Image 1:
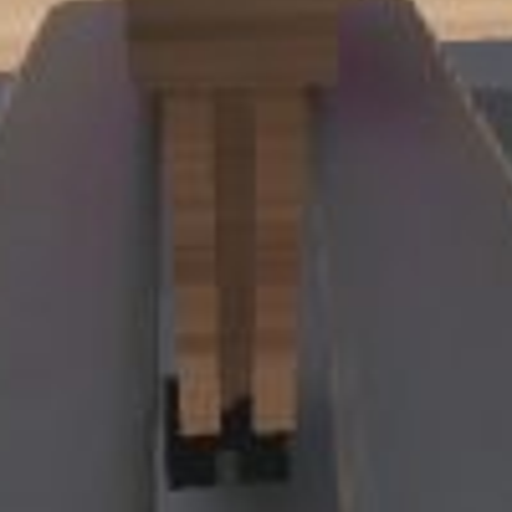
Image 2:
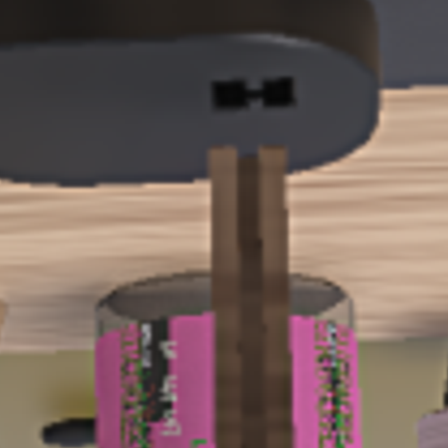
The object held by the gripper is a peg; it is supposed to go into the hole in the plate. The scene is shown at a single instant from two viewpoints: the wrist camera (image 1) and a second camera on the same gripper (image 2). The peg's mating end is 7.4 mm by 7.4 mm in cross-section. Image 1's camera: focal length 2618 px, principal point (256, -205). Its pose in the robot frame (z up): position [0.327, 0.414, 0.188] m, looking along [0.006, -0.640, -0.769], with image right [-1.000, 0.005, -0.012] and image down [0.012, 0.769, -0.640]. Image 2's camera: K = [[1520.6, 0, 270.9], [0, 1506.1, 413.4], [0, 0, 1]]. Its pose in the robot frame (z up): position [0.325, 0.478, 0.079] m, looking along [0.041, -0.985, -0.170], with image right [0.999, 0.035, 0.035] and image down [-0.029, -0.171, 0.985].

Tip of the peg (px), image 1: (235, 381)
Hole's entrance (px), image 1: (225, 428)
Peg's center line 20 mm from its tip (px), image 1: (234, 253)
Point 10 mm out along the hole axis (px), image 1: (222, 359)
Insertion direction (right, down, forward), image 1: [0.01, 0.64, 0.77]
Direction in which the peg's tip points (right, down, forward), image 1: [0.00, 0.57, 0.82]
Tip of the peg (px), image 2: (247, 159)
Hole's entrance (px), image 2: (253, 95)
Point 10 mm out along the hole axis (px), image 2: (257, 189)
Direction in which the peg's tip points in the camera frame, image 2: [-0.03, -0.97, 0.25]
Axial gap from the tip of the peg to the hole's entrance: 6.8 mm
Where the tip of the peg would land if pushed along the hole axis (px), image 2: (245, 95)
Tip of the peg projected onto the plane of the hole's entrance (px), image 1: (237, 427)

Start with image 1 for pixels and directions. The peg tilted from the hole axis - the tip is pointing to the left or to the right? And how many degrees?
1° left

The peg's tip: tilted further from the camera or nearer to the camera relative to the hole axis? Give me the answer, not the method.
Further

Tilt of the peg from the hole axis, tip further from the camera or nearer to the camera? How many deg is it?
5° further

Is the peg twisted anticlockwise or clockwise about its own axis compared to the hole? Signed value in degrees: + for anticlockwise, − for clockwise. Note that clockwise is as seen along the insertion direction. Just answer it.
-2

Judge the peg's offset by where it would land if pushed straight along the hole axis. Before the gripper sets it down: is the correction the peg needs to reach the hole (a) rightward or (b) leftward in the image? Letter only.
b

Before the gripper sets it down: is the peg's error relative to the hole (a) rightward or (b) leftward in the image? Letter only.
a
